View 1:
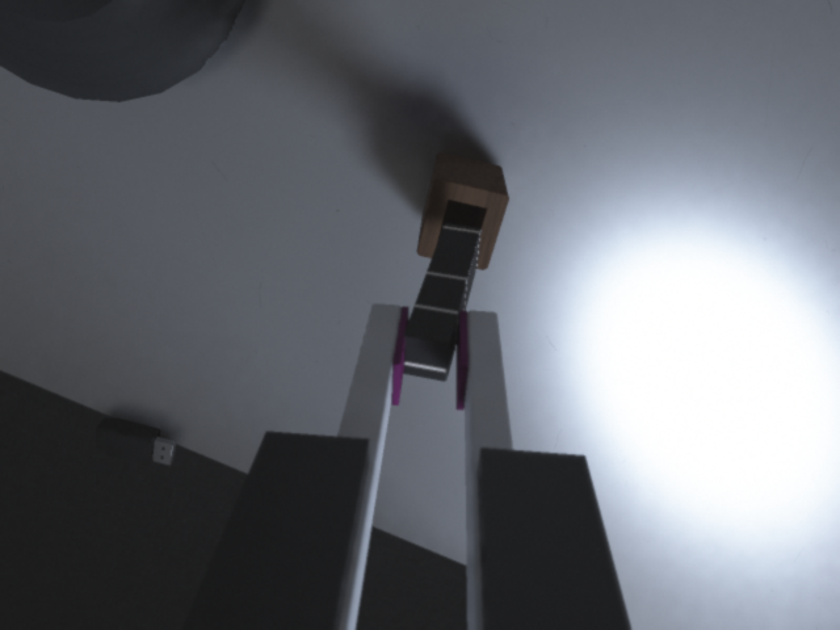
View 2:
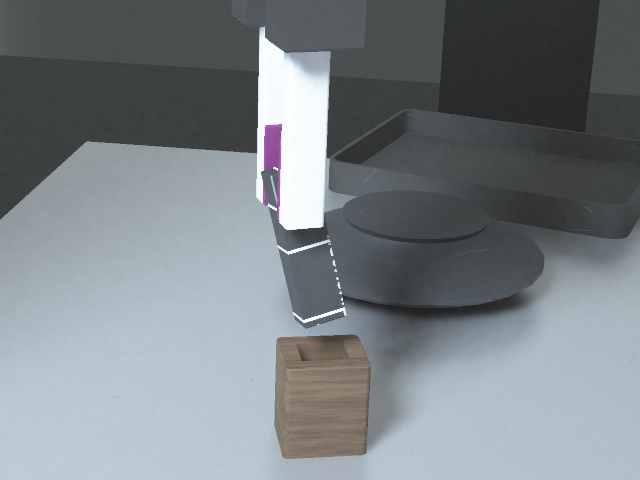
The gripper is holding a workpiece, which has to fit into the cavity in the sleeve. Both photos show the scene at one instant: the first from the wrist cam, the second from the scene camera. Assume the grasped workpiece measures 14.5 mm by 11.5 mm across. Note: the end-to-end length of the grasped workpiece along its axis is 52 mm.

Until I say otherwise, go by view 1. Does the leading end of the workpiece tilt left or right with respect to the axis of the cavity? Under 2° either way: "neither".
right

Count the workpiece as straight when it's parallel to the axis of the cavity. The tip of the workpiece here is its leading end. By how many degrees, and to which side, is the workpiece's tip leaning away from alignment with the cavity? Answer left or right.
10 degrees, right

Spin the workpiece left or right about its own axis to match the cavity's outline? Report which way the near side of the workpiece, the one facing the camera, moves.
right

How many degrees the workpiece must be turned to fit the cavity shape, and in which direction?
10° clockwise

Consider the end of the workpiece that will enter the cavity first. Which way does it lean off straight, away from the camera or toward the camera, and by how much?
Toward the camera, 11°

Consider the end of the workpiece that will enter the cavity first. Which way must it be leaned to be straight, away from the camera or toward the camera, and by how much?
Away from the camera, 11°

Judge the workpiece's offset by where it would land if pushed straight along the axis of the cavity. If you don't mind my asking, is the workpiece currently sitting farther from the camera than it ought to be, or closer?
farther

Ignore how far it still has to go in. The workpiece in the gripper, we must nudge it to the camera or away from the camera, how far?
To the camera, 1 mm.
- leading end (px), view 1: [461, 244]
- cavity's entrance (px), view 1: [461, 226]
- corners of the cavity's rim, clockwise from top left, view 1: [448, 199], [487, 208], [474, 252], [436, 243]
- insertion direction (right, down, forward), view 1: [0.05, -0.47, 0.88]
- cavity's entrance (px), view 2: [322, 351]
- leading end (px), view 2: [320, 318]
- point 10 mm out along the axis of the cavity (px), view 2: [324, 323]
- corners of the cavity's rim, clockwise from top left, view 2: [295, 343], [343, 342], [350, 359], [301, 361]
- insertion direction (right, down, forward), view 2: [-0.04, 0.94, 0.35]
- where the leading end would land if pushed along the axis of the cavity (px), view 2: [319, 351]
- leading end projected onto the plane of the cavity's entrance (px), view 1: [461, 229]
